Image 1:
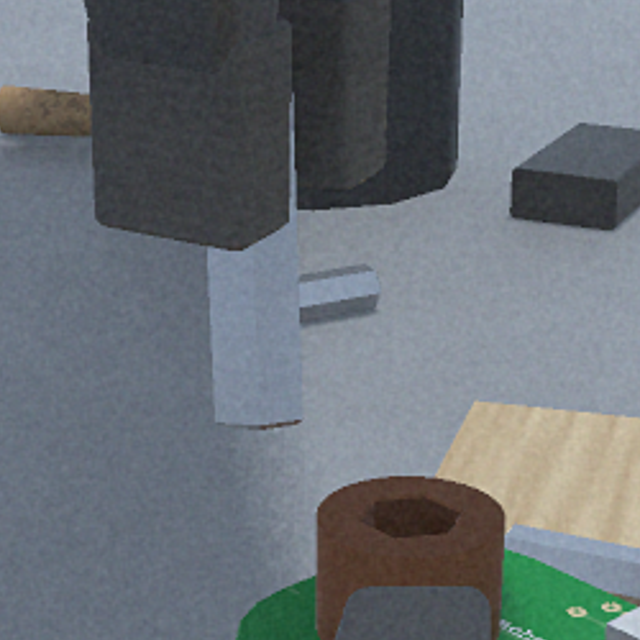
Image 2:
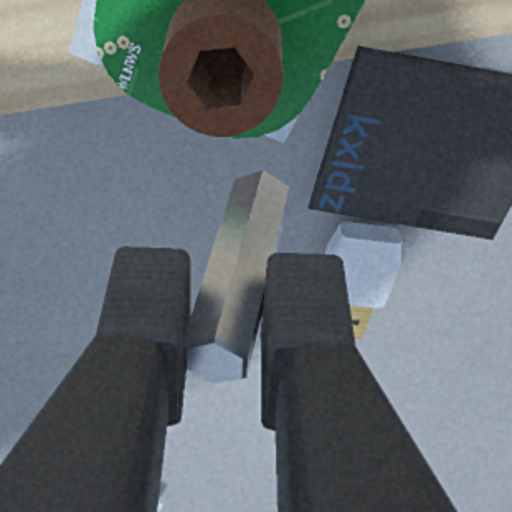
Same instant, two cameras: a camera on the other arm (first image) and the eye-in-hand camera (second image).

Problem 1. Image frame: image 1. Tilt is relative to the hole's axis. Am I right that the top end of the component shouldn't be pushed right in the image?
No
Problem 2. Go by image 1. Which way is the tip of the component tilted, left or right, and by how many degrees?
Right, 2 degrees
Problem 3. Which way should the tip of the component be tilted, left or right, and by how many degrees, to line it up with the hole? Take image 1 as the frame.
Left, 2 degrees
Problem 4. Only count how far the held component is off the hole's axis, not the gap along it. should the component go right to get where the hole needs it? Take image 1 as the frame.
yes
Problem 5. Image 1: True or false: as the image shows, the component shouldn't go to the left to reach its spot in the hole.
True
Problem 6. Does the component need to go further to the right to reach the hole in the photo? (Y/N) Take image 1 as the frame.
Y
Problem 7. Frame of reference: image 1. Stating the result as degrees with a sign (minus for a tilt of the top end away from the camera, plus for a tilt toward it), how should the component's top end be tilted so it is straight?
+11°
